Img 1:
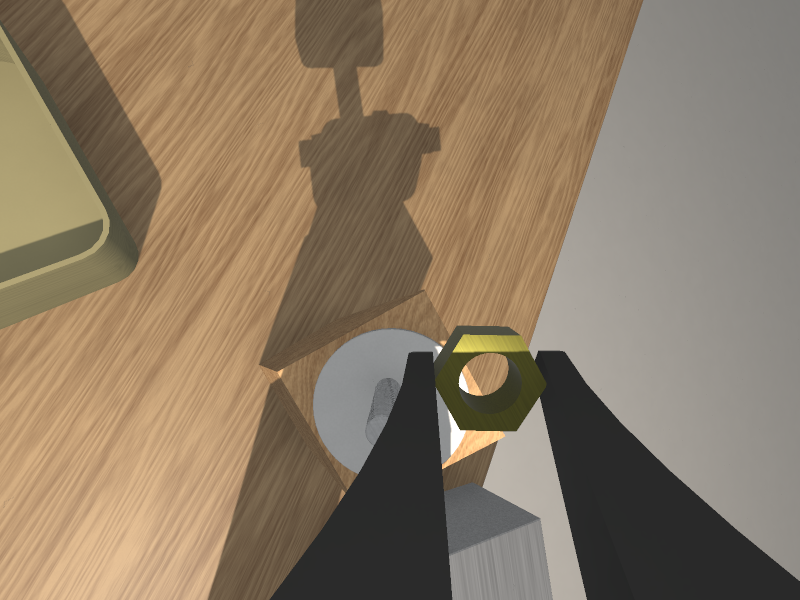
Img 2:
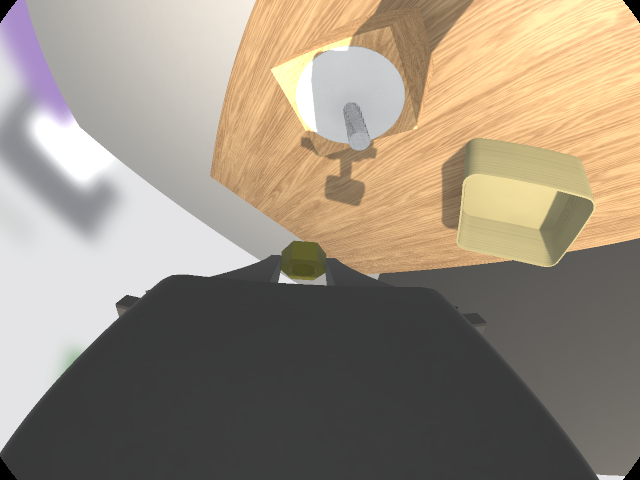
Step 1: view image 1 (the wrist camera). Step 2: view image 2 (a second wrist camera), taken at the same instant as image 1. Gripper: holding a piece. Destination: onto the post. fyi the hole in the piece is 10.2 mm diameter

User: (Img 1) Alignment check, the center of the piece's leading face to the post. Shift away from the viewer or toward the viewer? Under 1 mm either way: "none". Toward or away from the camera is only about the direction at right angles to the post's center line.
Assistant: Away

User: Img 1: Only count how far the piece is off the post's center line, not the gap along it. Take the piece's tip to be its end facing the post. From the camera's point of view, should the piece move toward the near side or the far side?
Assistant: Toward the far side.
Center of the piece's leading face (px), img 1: (480, 368)
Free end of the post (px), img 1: (381, 432)
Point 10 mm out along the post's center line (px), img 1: (379, 448)
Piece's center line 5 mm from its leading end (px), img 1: (485, 377)
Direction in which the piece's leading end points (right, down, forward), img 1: [0.01, -0.11, 0.99]
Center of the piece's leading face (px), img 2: (304, 252)
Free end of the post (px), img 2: (359, 142)
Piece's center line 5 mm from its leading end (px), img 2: (303, 262)
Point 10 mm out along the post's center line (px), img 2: (362, 154)
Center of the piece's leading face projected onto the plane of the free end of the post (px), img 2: (308, 188)
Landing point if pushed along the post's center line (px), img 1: (455, 329)

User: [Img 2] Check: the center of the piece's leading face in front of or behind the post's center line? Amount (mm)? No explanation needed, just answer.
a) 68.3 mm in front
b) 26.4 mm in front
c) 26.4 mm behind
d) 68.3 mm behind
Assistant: c
